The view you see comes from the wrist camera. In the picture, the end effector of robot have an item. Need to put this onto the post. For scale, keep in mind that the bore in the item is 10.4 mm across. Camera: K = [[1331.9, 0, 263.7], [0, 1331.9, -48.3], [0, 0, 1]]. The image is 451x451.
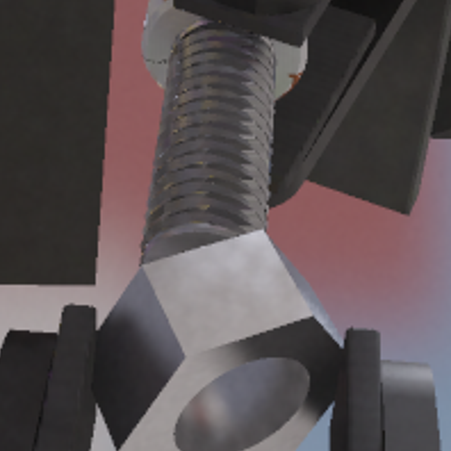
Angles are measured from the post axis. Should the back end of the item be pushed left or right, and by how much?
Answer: Left, 27°
